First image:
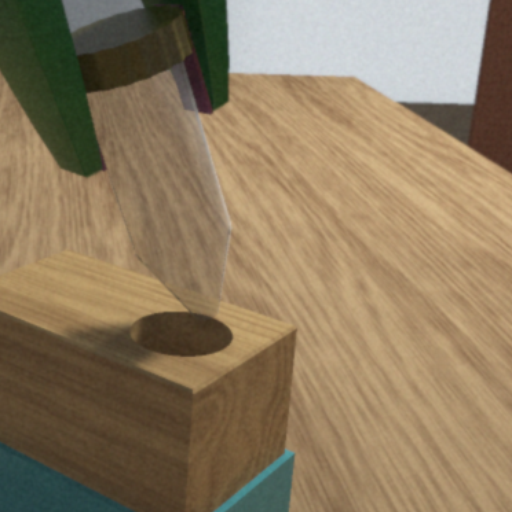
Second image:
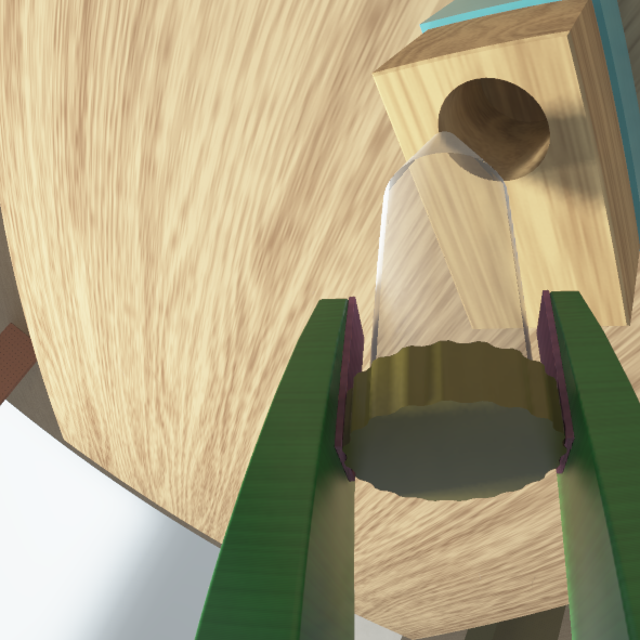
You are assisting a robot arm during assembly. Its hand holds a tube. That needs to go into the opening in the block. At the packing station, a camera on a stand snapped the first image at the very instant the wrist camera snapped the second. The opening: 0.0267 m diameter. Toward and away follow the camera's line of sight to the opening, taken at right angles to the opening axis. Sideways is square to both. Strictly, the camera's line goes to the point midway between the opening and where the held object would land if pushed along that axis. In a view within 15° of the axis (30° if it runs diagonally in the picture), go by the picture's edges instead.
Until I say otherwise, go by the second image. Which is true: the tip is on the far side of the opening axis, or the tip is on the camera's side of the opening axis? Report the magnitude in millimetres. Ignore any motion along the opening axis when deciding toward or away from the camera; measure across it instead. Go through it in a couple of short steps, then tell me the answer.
The second image: tip at (444, 143), opening at (492, 131)
The first image: tip at (206, 313), opening at (181, 332)
Let g be the gap along the axis, d the offset away from the second image's camera, and s the offset to the right in the second image
s ≈ -7.8 mm
In the second image it looks 8.3 mm out along the axis: 0.49 g + 0.87 d + 0.05 s = 8.3
In the first image it looks 5.5 mm out along the axis: 0.9 g + 0.43 d - 0.06 s = 5.5
Solving: g = 1.1 mm, d = 9.4 mm
Answer: far side, 9.4 mm
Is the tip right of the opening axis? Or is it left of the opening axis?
left
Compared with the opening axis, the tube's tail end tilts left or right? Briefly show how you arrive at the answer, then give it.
Tip at (444, 143)
50 mm back along its center line: (449, 300)
If it were straight, that would be at (352, 272)
The difference has a component of 96.7 px right
At about 5.73 px/mm, that's 96.7 / 5.73 = 16.9 mm
Its tail end leans asin(16.9 / 50) = 20° that way, so its tip points left
Answer: right
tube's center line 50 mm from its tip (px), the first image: (153, 146)
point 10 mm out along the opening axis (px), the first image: (183, 297)
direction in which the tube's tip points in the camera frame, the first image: [0.28, 0.88, 0.39]
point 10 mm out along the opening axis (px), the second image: (480, 150)
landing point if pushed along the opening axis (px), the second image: (446, 140)
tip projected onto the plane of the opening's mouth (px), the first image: (206, 317)
